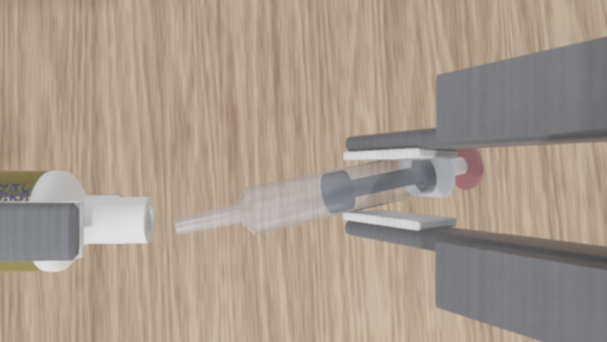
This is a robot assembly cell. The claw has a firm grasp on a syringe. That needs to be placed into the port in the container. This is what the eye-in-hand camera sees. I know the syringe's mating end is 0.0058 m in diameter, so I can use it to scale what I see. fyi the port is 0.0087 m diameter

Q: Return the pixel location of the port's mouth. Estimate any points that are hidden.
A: x=149, y=220
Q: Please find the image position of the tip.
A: x=175, y=226
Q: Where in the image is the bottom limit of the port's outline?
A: x=149, y=233
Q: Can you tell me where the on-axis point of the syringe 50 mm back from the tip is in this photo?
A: x=338, y=191
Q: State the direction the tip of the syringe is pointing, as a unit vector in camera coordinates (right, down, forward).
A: [-0.95, 0.19, -0.26]
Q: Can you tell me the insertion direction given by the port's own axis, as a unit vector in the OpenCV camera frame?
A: [-1.00, 0.00, -0.07]
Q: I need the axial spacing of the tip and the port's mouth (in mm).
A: 12.1 mm
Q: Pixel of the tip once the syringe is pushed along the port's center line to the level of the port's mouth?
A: x=131, y=226
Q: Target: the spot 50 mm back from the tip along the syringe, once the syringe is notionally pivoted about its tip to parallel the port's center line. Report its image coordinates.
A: x=351, y=225
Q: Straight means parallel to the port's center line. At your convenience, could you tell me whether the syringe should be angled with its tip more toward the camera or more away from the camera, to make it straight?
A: Away
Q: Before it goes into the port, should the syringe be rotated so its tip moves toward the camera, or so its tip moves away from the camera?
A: It should be rotated so its tip moves away from the camera.
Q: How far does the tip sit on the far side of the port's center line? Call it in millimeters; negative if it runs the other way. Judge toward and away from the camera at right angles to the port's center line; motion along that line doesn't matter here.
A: -20.4
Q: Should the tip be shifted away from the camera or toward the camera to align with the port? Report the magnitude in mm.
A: away, 20.4 mm
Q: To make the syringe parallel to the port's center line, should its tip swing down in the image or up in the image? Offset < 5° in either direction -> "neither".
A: up
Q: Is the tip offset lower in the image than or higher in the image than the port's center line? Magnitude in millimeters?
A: lower, 2.0 mm
